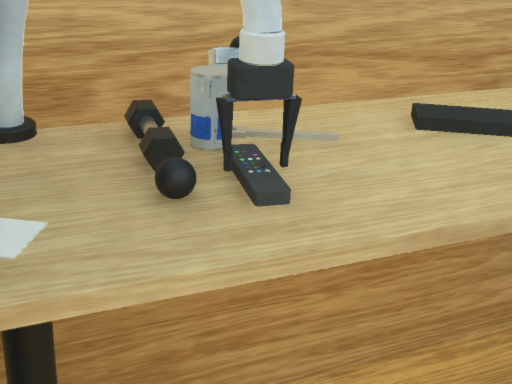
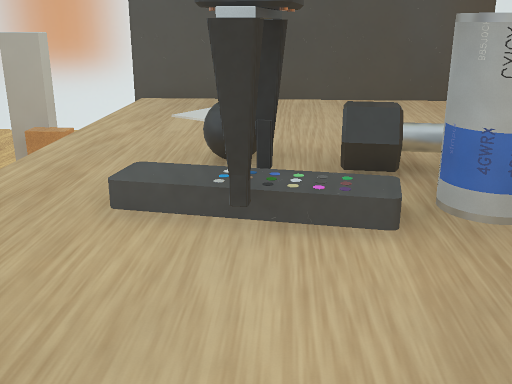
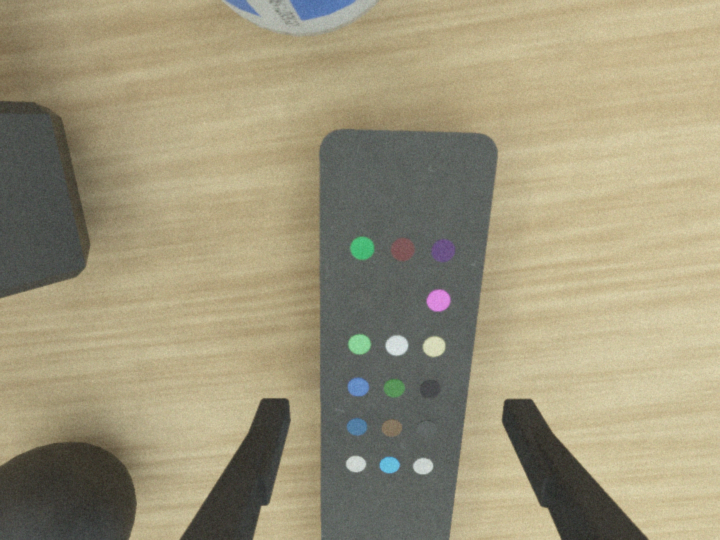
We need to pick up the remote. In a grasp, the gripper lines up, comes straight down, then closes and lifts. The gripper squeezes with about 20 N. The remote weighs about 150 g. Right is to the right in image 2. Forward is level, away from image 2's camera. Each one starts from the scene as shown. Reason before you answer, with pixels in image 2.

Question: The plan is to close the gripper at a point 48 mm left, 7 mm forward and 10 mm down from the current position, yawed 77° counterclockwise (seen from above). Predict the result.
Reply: Open fingertips: (136, 188) and (231, 202)
Their height above the table: 6 mm
Way in: a finger hits the remote at (120, 170).
Answer: A finger hits the remote on the way in.

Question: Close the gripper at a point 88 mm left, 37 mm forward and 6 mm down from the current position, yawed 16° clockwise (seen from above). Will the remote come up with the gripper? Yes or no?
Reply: Open fingertips: (96, 190) and (163, 164)
Their height above the table: 11 mm
Way in: clear.
The fingers overlap it by 9 mm from their tips.
They meet a corner or a slope.
That's too steep for friction to hold.
Answer: No

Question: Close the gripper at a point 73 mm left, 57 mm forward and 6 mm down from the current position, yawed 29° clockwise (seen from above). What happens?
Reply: Open fingertips: (117, 180) and (193, 160)
Their height above the table: 10 mm
Way in: clear.
The fingers overlap it by 9 mm from their tips.
They only catch its edge, so the first finger pushes it aside.
Answer: A finger catches its edge, and pushes it aside.
